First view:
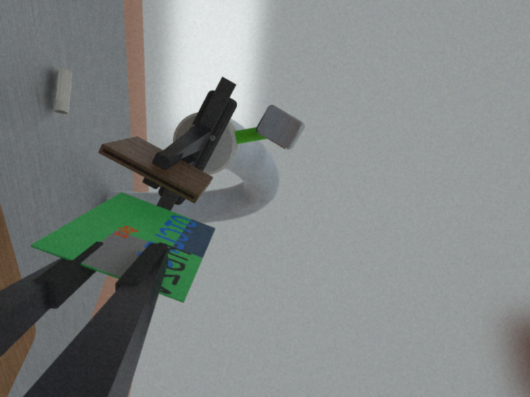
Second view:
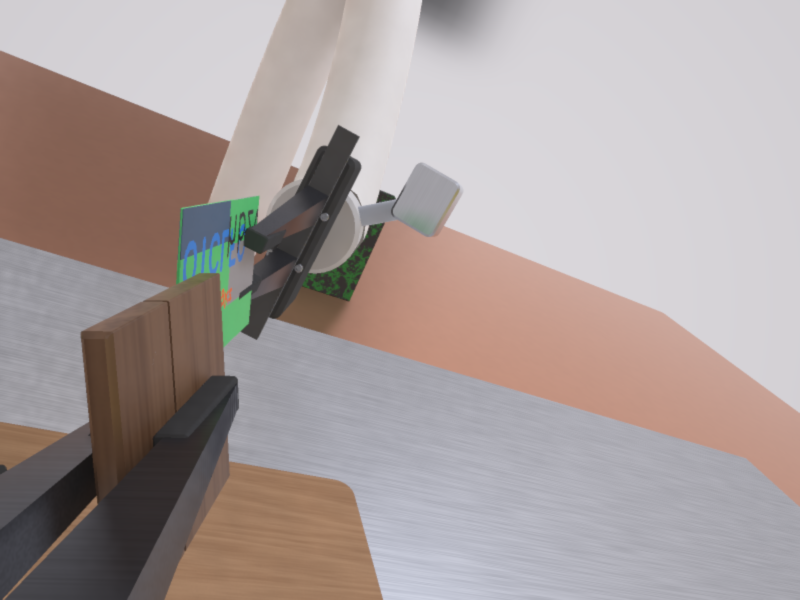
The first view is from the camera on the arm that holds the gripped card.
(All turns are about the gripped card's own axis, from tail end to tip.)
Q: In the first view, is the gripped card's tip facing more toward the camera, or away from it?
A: Away
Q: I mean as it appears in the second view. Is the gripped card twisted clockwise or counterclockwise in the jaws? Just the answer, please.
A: Counterclockwise
